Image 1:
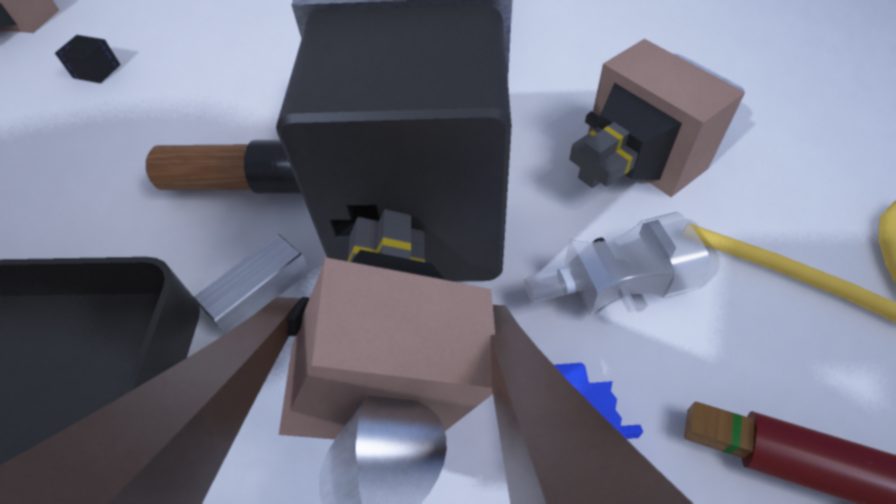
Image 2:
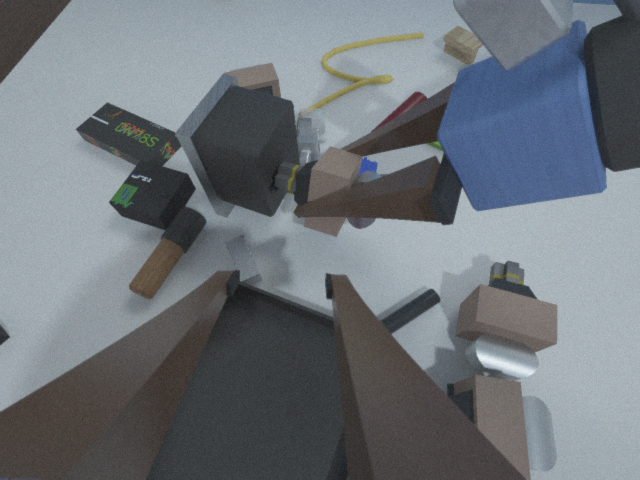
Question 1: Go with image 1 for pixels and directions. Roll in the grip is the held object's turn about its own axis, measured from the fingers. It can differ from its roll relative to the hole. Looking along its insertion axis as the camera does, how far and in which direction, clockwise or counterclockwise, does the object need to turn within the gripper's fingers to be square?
It needs to turn 19° counterclockwise in the fingers.
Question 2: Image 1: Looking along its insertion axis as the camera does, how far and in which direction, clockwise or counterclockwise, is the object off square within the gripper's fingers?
It's 19° clockwise off square in the fingers.
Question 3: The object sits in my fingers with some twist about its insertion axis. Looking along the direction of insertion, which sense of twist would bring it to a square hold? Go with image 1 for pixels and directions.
Counterclockwise
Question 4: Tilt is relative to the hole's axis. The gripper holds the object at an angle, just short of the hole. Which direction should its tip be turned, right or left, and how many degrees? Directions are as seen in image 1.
Right, 2 degrees
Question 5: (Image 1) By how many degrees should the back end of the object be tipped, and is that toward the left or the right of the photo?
2°, toward the left.
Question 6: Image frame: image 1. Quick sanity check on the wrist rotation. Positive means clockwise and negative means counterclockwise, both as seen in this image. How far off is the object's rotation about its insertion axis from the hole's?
25°
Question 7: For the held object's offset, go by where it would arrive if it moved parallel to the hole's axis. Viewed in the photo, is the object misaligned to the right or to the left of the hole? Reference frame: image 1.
Right
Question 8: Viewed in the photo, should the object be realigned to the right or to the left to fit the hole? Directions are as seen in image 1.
Left
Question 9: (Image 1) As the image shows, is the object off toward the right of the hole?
Yes
